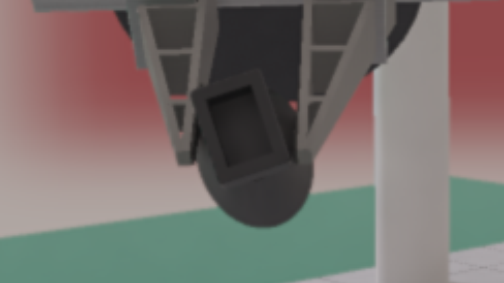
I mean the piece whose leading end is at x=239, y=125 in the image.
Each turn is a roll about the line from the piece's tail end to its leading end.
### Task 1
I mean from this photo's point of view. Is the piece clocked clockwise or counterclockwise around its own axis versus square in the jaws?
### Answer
counterclockwise

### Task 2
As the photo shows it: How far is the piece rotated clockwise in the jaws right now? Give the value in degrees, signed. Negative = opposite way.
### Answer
-18

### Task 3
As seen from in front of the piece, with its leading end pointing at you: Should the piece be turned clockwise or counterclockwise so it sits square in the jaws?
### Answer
clockwise
